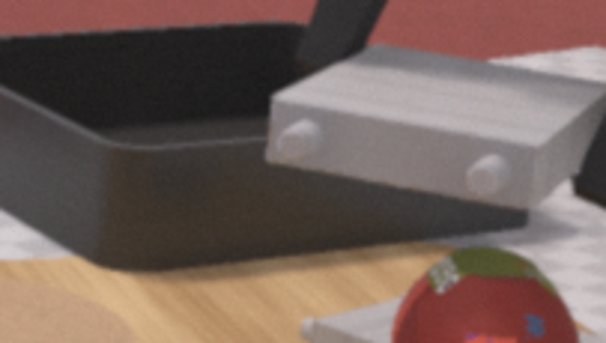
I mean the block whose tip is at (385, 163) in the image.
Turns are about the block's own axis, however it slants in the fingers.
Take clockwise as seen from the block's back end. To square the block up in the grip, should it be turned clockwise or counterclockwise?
counterclockwise

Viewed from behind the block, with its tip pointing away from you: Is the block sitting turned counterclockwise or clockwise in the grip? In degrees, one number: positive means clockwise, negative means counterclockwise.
15

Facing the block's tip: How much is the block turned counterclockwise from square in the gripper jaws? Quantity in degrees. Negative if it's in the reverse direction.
15
